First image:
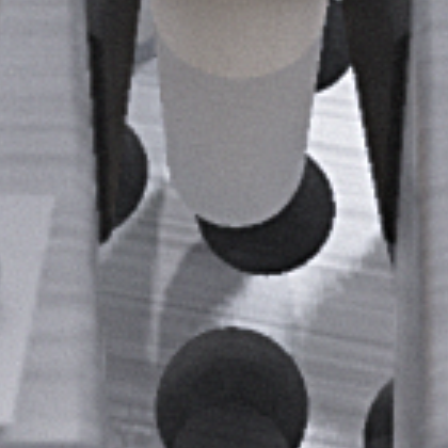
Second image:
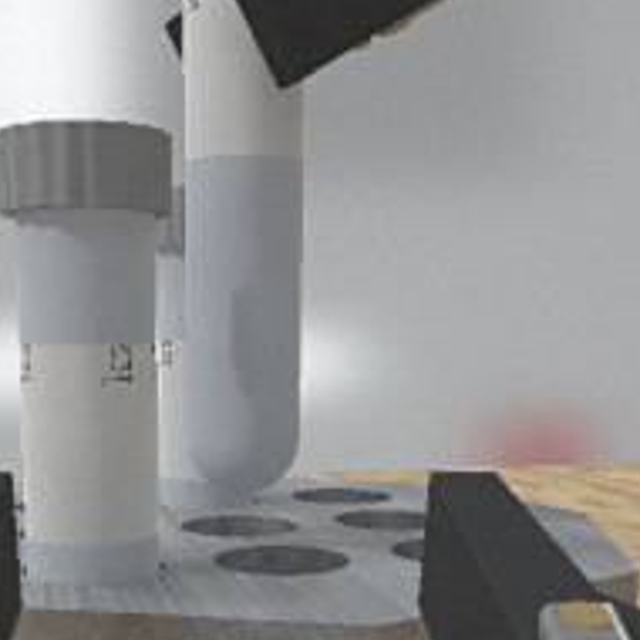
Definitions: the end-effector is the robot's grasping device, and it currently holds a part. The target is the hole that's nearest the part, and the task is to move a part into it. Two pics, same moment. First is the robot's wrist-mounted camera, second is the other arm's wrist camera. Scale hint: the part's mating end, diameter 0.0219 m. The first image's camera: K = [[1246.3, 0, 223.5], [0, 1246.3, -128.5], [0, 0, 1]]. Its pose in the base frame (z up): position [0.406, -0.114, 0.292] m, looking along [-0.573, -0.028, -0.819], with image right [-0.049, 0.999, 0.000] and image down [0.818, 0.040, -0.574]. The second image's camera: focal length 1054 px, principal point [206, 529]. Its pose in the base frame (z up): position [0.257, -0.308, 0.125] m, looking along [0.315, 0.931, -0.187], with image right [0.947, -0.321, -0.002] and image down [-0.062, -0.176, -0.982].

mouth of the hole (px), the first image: [265, 205]
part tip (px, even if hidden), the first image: [235, 180]
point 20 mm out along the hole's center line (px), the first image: [268, 160]
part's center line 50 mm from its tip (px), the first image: [237, 39]
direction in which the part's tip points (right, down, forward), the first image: [0.00, 0.57, 0.82]
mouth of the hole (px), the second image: [239, 525]
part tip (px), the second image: [243, 491]
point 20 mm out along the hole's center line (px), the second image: [239, 427]
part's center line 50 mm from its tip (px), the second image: [244, 227]
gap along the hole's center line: 7.8 mm
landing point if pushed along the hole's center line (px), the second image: [242, 530]
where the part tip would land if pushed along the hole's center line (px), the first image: [234, 197]

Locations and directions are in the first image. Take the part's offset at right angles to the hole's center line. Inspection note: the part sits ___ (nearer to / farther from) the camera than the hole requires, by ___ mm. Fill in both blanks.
Farther from, 1.2 mm

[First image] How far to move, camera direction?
1.2 mm toward the camera.
